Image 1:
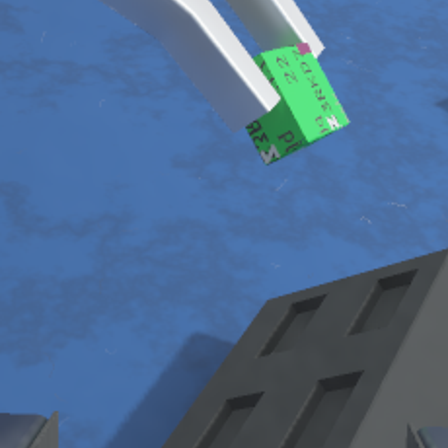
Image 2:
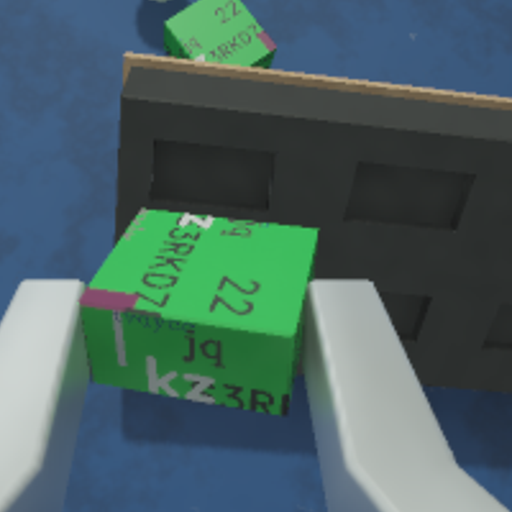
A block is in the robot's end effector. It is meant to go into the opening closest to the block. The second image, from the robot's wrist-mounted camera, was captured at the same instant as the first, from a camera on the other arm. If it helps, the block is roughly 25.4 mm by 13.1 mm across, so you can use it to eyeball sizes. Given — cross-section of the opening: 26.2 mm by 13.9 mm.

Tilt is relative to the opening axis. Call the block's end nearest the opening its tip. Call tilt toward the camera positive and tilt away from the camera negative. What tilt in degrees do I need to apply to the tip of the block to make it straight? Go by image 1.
-15.5°
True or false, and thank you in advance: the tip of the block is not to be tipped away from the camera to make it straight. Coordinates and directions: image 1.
False
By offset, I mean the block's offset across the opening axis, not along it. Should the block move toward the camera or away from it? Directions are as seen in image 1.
away
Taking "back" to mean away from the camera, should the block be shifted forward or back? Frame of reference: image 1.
back
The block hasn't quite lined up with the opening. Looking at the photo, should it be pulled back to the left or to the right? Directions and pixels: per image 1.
It should be pulled back to the left.
